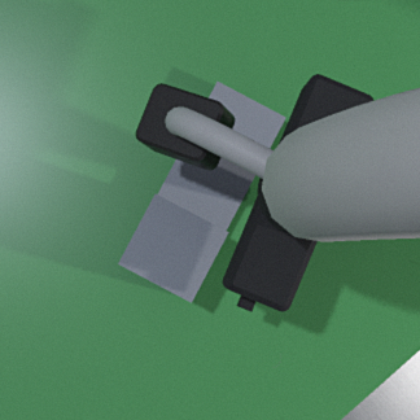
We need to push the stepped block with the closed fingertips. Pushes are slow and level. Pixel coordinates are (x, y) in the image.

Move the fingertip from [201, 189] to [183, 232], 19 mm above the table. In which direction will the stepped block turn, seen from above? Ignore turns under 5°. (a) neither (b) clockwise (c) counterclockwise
a
